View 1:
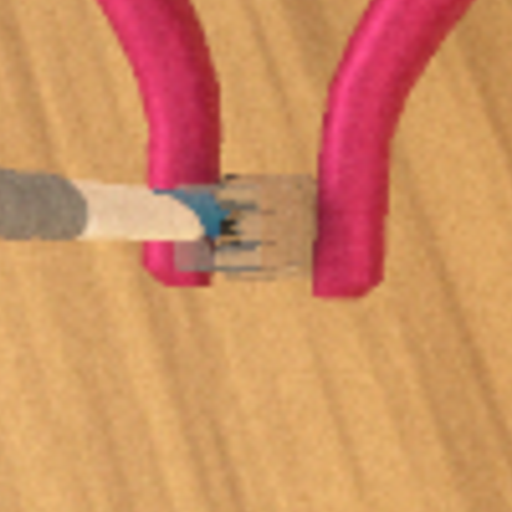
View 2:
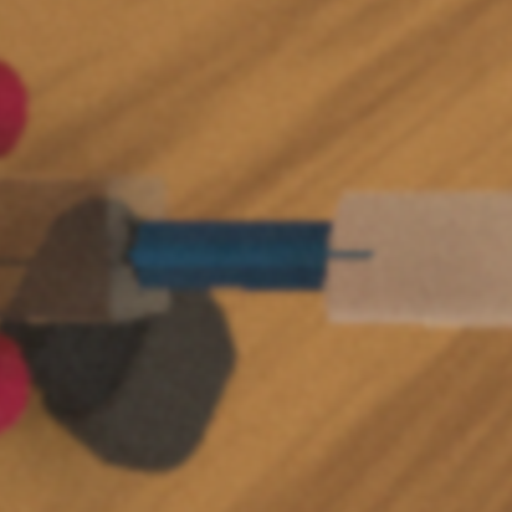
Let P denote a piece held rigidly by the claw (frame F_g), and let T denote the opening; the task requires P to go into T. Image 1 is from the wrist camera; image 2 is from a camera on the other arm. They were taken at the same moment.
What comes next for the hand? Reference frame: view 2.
Turn the piece 25.5° counterclockwise, as seen from its rear end. Move the piece 0.6 mm up in the image and 1.1 mm away from the camera. Then slide it straight in.
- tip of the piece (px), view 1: (210, 216)
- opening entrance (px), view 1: (217, 227)
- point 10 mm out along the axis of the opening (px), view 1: (184, 228)
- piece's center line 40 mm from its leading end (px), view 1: (45, 206)
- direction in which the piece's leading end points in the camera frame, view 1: [0.20, 0.03, 0.98]
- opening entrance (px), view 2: (139, 246)
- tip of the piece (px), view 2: (143, 255)
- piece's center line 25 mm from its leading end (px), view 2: (502, 257)
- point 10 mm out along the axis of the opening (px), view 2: (277, 246)
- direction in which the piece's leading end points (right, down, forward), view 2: [-0.97, 0.00, 0.24]
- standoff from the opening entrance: 0.9 mm
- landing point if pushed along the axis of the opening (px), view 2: (132, 255)
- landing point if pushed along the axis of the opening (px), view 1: (212, 216)
